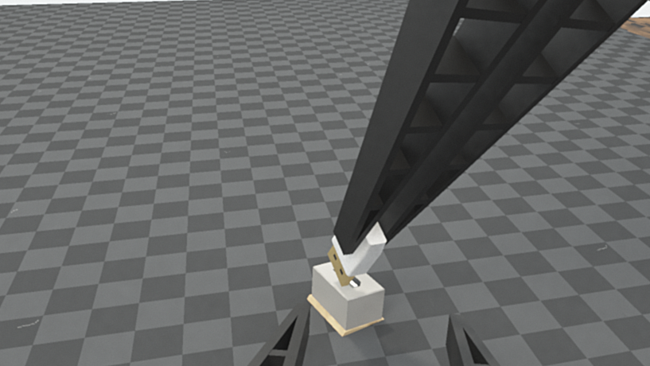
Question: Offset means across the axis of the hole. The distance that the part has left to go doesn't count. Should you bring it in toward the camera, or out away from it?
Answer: Out away from it

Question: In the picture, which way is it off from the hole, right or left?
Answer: left

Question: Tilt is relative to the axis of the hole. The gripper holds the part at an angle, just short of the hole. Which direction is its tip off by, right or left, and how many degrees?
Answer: Left, 19.0 degrees

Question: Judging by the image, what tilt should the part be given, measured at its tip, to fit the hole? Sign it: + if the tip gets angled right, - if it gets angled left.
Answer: 19.0°

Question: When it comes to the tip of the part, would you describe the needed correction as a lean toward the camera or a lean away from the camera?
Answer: Toward

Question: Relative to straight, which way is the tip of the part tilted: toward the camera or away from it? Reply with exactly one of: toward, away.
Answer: away

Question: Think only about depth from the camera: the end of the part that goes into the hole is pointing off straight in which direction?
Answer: Away from the camera
